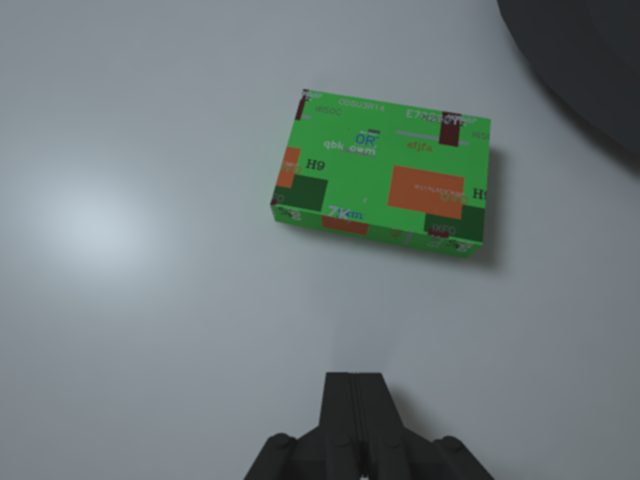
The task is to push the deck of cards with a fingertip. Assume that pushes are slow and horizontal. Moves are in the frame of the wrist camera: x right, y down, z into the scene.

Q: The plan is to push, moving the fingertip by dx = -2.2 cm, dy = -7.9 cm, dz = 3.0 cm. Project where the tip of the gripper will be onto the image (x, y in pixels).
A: [297, 182]

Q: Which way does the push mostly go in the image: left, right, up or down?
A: up

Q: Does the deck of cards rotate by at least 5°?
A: Yes.

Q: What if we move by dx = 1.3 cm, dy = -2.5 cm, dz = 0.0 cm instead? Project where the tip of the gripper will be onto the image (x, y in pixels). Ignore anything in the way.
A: [388, 317]

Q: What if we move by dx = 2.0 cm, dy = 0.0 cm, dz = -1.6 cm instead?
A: [421, 406]

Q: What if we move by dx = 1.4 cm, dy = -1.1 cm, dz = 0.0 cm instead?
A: [391, 356]

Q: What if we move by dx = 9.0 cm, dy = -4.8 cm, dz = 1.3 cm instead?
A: [576, 253]
